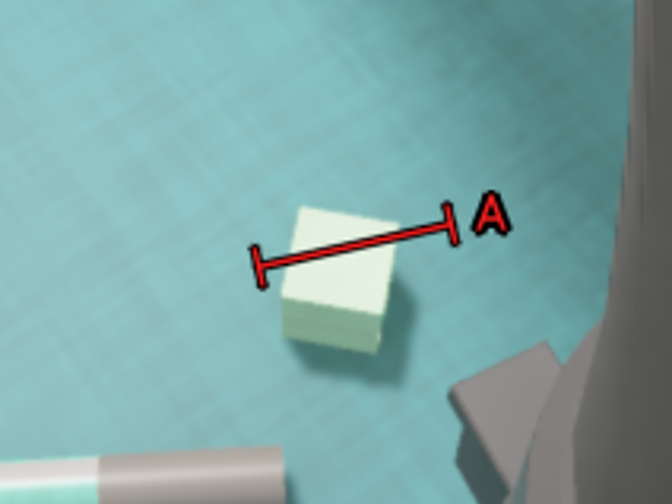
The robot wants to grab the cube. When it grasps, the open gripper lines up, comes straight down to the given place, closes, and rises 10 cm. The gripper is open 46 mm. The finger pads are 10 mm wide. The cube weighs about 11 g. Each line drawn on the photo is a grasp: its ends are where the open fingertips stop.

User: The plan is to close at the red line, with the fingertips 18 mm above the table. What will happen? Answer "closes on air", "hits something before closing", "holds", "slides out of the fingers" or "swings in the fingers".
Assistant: holds
